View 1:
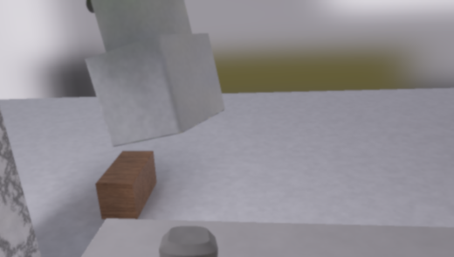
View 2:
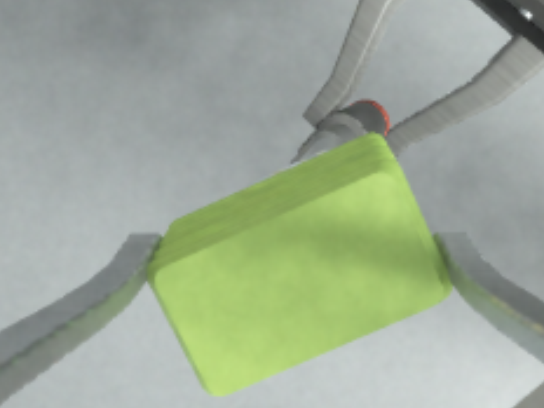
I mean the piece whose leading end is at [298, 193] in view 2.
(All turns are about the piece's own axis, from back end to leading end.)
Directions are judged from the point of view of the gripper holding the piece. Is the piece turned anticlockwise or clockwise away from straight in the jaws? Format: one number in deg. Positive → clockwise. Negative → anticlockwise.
-24

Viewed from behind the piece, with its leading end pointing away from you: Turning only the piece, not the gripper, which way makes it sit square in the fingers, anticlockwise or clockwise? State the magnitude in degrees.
24° clockwise

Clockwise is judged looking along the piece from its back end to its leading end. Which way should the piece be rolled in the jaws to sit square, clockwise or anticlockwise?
clockwise
